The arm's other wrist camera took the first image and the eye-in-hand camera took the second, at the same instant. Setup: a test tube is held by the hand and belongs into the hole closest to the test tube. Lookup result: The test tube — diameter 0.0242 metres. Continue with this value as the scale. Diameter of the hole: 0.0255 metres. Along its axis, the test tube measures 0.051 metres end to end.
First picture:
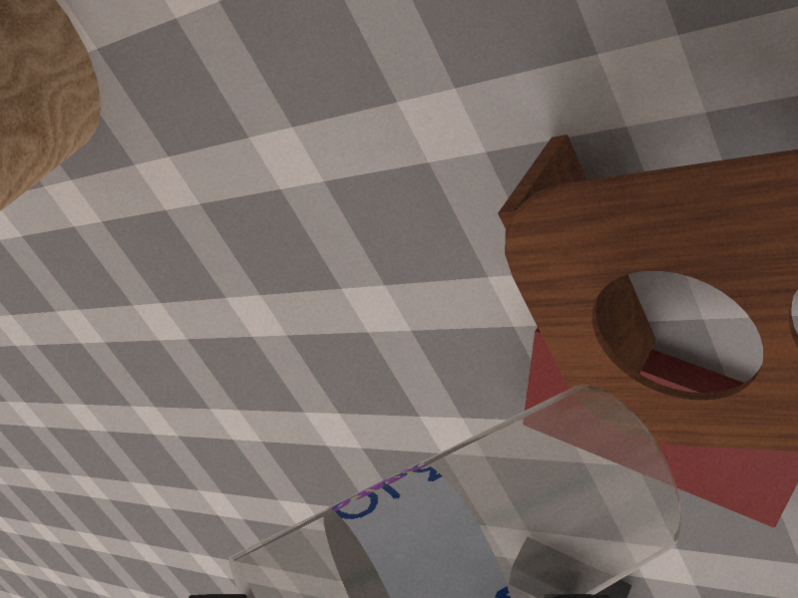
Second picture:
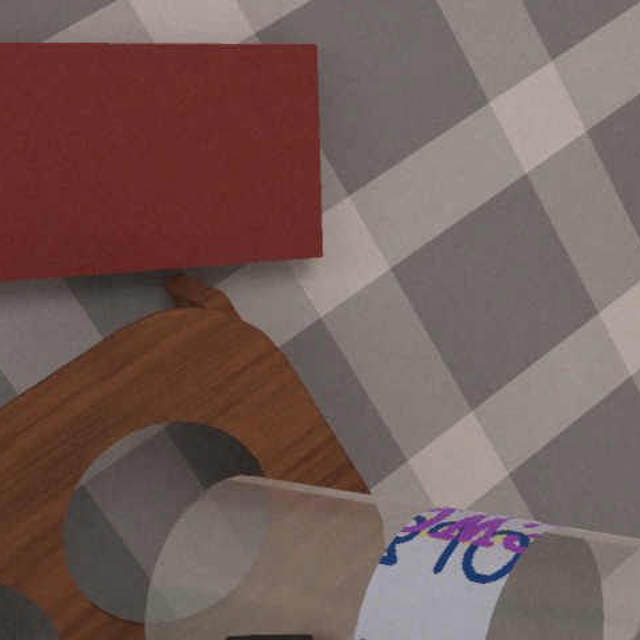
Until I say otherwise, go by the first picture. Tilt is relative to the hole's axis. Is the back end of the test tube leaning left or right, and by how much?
Left, 32°
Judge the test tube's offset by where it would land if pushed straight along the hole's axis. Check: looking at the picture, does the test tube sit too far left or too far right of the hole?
Too far right
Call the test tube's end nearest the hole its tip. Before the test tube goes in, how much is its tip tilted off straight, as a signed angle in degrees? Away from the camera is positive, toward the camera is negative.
-4°
